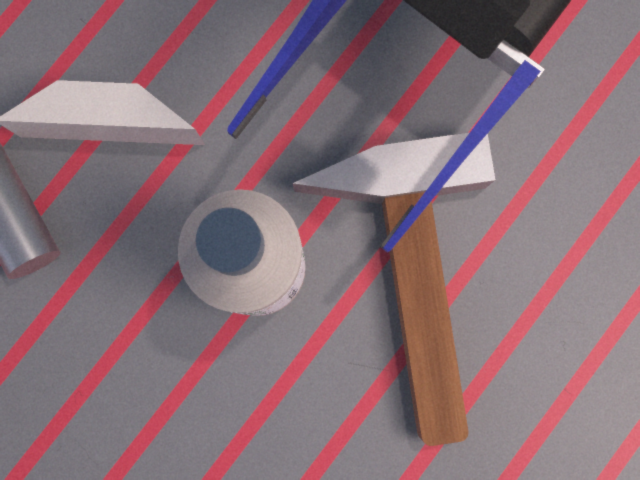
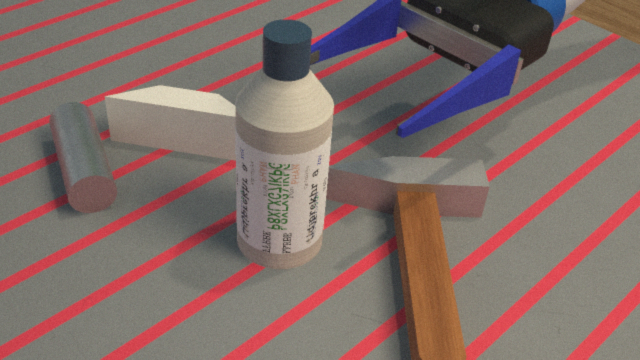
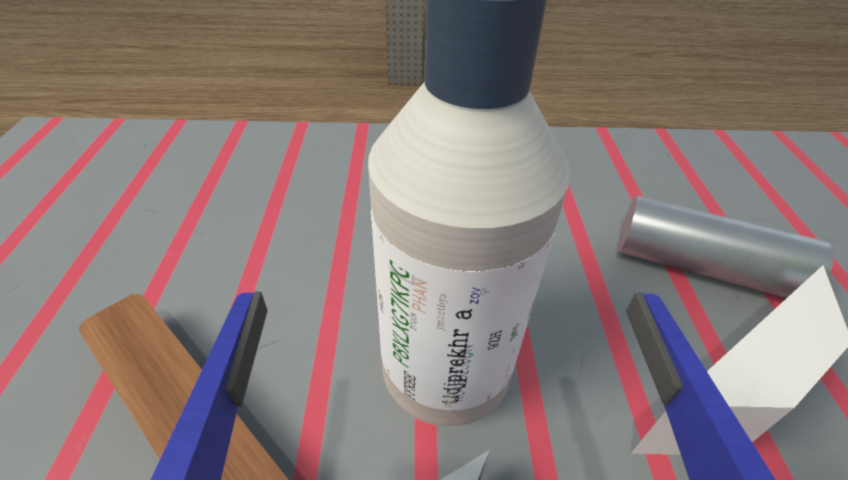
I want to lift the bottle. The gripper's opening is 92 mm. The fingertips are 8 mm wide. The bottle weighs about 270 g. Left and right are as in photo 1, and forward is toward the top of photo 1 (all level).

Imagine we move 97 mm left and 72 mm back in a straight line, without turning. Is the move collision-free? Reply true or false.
false
